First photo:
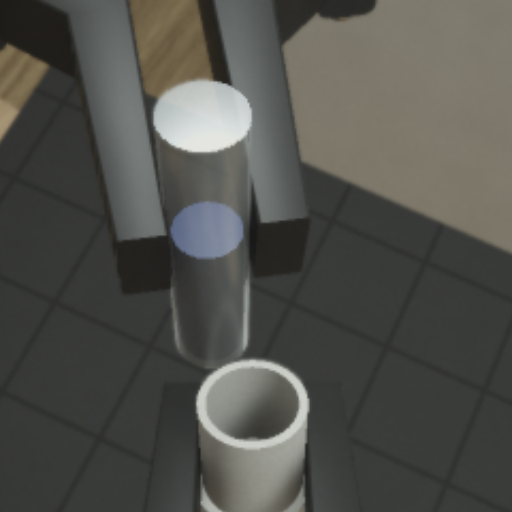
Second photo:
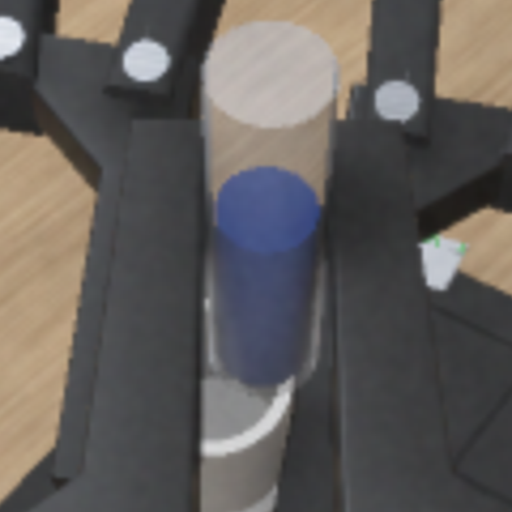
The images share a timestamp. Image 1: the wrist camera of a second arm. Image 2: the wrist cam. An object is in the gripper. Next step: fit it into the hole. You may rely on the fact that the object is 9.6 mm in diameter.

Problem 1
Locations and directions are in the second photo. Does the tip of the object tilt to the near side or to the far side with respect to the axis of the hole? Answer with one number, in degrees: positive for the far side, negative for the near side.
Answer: -8
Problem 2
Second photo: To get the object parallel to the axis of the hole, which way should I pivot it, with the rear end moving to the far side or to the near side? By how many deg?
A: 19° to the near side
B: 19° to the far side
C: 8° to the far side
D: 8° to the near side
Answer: D
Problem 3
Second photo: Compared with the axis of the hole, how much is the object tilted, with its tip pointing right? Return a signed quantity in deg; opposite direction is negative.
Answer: -1
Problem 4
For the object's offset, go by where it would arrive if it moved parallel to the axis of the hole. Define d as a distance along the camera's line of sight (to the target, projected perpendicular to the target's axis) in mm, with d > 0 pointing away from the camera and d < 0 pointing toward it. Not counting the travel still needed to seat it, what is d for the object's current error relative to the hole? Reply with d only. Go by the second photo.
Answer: -3
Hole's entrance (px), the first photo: (252, 402)
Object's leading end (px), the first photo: (211, 340)
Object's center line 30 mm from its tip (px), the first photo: (205, 182)
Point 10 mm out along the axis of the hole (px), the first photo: (252, 356)
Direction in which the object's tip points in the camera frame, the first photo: [0.00, 0.49, 0.87]
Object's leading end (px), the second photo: (263, 354)
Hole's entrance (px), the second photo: (208, 374)
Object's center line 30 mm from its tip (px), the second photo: (268, 150)
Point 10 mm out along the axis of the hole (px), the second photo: (206, 332)
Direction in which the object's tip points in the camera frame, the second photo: [-0.03, 0.55, 0.83]
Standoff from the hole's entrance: 11 mm
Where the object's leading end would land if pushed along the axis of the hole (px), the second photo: (262, 401)
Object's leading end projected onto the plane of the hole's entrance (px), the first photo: (214, 393)
